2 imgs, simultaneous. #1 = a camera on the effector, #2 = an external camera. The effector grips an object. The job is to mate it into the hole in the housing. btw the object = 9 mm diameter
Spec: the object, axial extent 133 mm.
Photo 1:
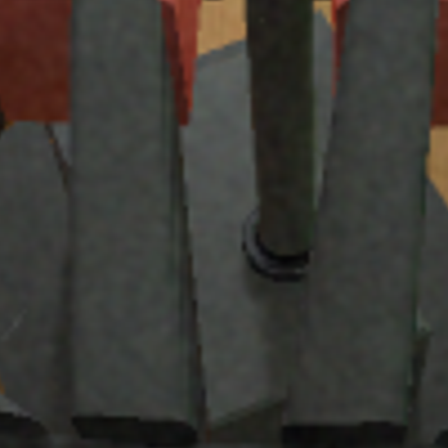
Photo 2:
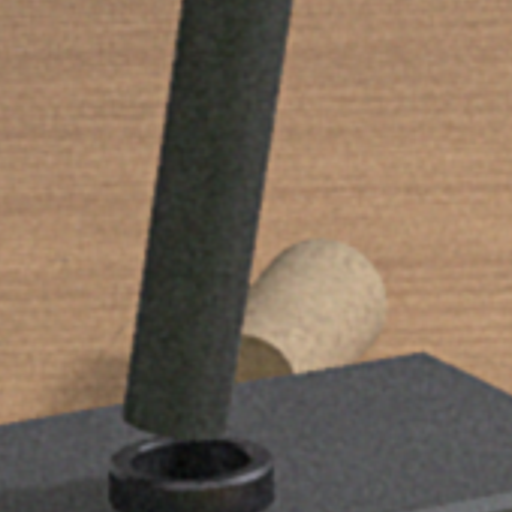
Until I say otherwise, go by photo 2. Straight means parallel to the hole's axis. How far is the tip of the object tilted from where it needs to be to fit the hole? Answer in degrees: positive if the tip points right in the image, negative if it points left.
-10°

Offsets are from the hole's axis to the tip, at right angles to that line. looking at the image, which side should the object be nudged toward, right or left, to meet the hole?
right

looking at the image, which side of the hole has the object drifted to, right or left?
left
